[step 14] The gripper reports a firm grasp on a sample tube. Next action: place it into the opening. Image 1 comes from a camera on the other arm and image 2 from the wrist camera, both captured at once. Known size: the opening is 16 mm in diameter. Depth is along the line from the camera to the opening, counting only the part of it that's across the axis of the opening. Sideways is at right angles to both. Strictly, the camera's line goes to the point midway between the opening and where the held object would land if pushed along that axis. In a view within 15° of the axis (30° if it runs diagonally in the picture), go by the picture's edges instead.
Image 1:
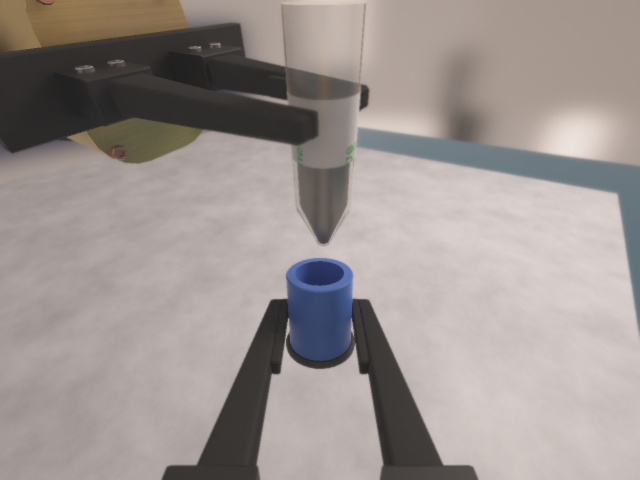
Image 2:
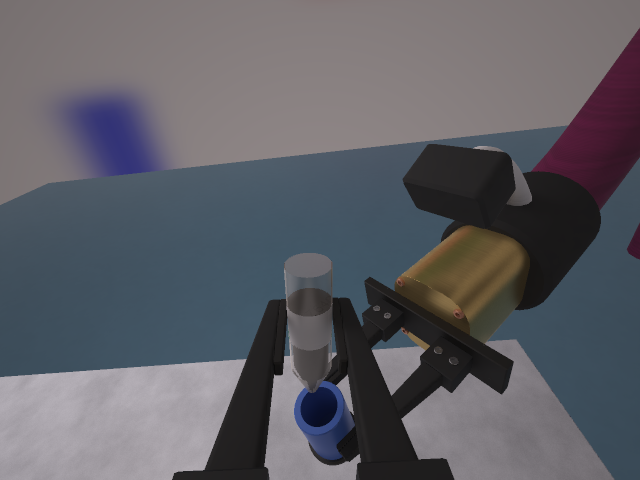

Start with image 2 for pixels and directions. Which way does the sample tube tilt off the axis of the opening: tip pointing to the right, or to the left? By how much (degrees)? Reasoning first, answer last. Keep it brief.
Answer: Tip at (312, 388)
50 mm back along its center line: (308, 284)
If it were straight, that would be at (269, 308)
The difference has a component of 46.6 px to the right
At about 3.2 px/mm, that's 46.6 / 3.2 = 14.6 mm
Its tail end leans asin(14.6 / 50) = 17° that way, so its tip points to the left
So: Left, 17 degrees
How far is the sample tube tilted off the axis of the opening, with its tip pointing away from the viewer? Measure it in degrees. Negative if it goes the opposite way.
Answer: -3
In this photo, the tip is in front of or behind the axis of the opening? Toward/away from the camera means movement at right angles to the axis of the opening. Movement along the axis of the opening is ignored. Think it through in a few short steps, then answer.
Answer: Image 2: tip at (312, 388), opening at (318, 406)
Image 1: tip at (323, 242), opening at (319, 272)
Let g be the gap along the axis, d the offset away from image 2's camera, and s the offset to the right in image 2
s ≈ 0.9 mm
In image 2 it looks 6.6 mm out along the axis: 0.47 g + 0.88 d - 0.01 s = 6.6
In image 1 it looks 9.2 mm out along the axis: 0.87 g - 0.09 d - 0.49 s = 9.2
Solving: g = 11.2 mm, d = 1.5 mm
So: Behind
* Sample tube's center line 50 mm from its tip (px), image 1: (323, 52)
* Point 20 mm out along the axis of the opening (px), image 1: (318, 214)
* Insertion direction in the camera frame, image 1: [0.01, 0.92, 0.40]
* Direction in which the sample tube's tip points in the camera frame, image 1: [0.01, 0.76, 0.65]
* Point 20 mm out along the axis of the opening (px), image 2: (305, 382)
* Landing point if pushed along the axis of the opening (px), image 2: (319, 401)
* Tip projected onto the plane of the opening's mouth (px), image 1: (323, 274)
